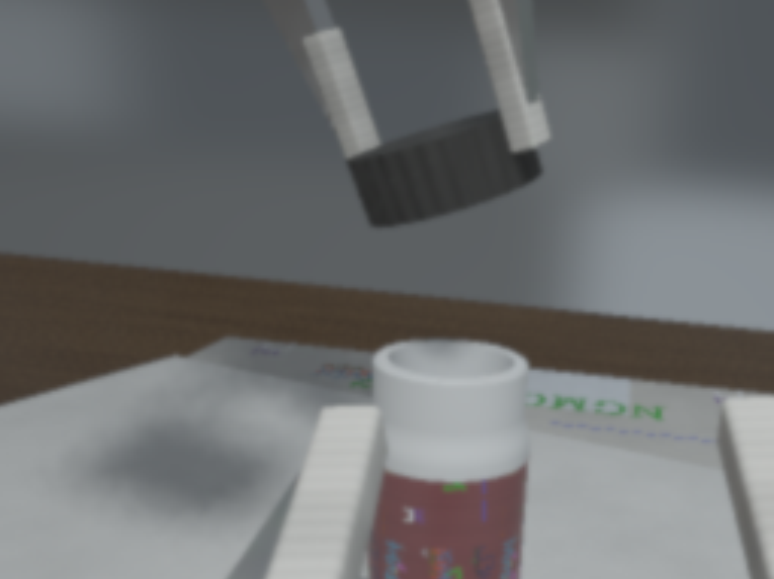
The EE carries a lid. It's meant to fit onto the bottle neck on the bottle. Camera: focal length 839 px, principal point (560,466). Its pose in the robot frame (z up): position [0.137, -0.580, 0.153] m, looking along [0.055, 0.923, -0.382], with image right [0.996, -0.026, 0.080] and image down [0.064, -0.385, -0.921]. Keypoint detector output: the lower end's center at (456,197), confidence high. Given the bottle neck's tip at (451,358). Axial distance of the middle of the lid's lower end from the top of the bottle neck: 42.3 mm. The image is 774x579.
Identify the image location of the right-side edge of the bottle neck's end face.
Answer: (525,362)
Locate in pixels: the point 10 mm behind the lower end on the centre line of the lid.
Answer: (443,158)
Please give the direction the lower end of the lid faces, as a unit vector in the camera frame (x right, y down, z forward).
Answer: [0.26, 0.86, 0.45]
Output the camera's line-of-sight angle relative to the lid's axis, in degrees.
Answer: 82
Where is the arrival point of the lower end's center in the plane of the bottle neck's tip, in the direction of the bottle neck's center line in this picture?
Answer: (451,355)
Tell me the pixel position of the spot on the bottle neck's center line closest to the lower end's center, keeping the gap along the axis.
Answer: (457,198)
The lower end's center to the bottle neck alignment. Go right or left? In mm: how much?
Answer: 0 mm
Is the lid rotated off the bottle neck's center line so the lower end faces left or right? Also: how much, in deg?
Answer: 20° right
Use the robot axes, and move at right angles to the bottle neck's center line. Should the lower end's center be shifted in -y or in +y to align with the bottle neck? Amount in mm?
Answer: Unclear from this view: probably between 14 mm -y and 1 mm -y. A closer look or another angle would help.
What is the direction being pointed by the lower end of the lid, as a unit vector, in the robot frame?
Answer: [0.34, 0.08, -0.94]
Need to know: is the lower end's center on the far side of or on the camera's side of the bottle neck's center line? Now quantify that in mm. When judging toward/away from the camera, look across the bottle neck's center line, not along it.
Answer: Can't tell exactly from this view: somewhere between 3 mm to the camera's side and 10 mm to the far side. I'd look again from closer, or from another side.
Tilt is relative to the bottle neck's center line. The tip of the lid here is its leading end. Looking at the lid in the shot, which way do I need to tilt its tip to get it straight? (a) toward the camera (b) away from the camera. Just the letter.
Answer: a
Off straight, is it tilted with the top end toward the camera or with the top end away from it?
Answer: Top toward
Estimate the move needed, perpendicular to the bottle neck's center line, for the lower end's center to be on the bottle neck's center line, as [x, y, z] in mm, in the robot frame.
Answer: [0.5, -3.7, 0.0]
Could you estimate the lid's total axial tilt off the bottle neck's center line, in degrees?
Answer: 20
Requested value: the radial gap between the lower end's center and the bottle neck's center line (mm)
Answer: 4
